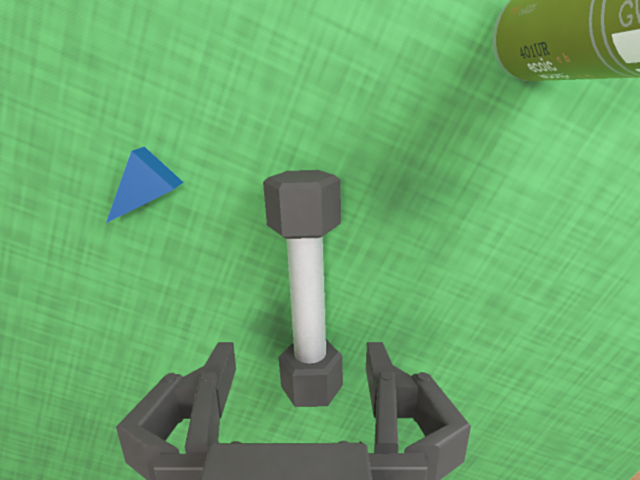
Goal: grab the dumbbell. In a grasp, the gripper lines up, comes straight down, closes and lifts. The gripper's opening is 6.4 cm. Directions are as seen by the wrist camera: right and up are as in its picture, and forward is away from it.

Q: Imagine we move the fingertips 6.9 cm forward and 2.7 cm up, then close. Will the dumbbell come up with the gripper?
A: No
